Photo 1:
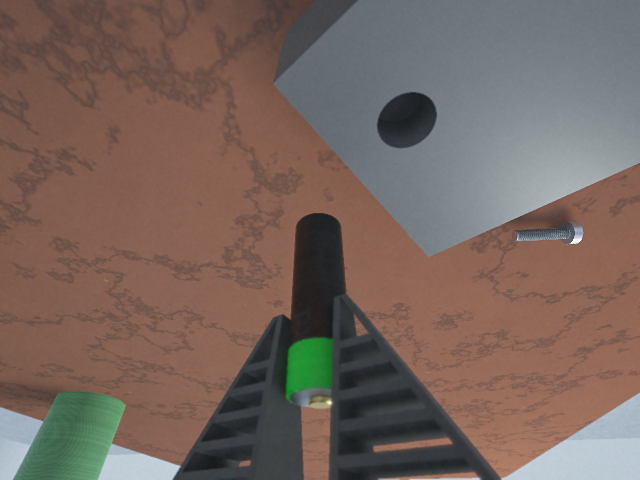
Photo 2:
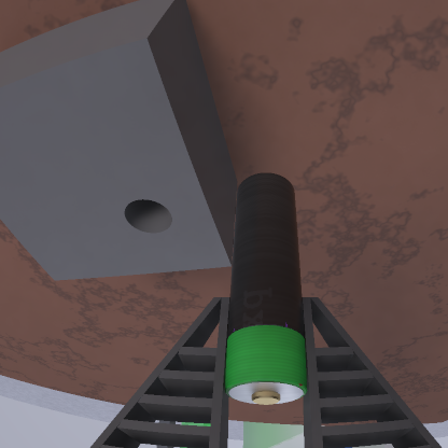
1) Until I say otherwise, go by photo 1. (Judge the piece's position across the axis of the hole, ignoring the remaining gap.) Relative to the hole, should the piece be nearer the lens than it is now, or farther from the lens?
Nearer

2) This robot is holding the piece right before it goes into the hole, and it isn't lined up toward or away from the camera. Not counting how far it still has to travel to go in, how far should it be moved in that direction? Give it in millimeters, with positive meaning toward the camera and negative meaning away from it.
+26 mm

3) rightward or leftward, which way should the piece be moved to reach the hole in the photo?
rightward
